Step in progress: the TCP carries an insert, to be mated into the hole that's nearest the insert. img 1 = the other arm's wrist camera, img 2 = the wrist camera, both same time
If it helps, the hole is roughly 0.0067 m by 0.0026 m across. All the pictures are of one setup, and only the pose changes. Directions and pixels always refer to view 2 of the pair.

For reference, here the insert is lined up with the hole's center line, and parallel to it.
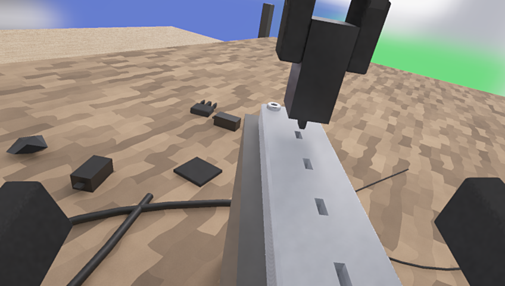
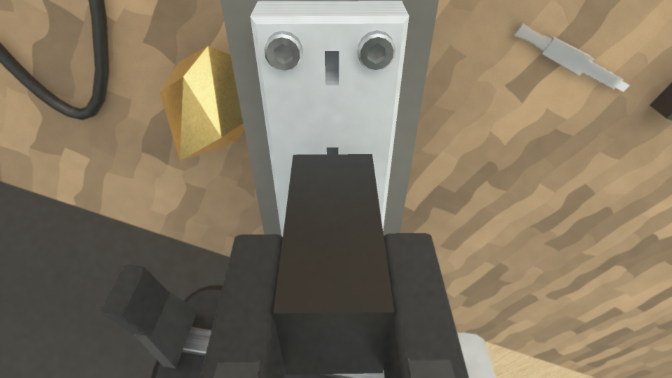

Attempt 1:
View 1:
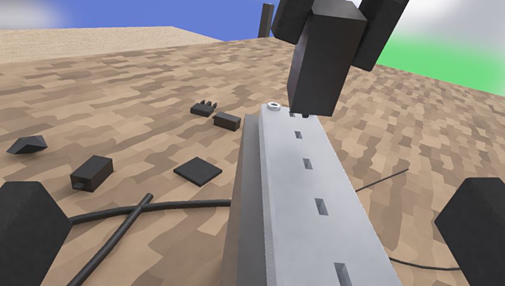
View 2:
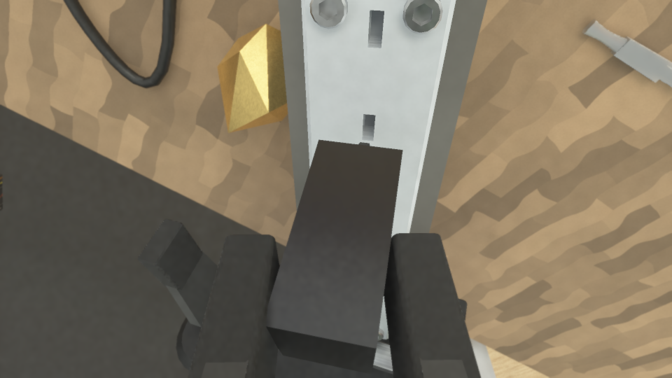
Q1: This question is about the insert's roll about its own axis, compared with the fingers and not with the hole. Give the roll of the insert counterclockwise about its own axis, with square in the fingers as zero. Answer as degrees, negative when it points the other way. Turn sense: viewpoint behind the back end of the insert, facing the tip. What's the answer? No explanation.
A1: 3
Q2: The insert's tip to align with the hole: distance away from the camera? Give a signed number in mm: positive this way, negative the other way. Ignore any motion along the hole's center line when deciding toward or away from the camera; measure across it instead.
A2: 0
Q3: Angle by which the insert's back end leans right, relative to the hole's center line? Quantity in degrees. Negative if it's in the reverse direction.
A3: -2
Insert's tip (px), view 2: (364, 151)
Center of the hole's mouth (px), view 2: (368, 127)
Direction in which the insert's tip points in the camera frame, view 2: [0.20, -0.80, 0.56]

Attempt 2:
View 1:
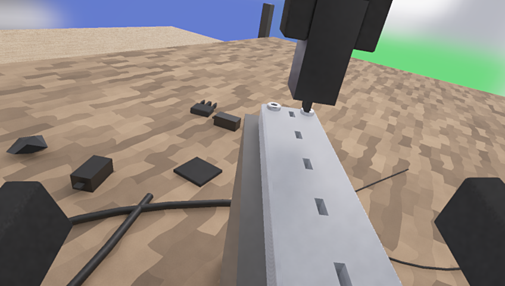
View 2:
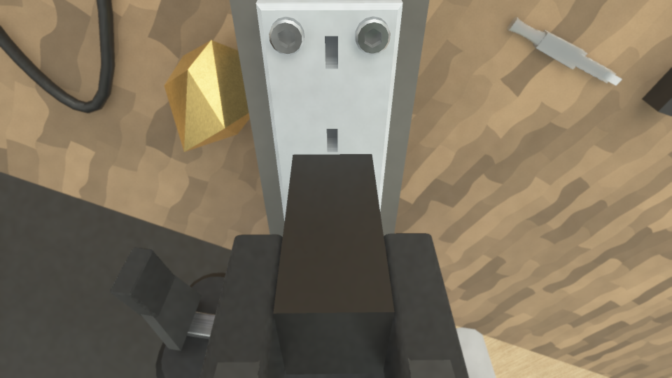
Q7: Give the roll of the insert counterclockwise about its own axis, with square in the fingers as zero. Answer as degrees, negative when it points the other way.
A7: 0
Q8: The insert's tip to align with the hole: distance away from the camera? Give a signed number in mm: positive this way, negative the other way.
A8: 0
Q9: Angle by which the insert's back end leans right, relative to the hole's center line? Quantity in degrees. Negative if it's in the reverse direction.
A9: 0
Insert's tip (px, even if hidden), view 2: (332, 170)
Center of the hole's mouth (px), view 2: (332, 140)
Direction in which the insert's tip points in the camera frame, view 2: [-0.01, -0.66, 0.75]
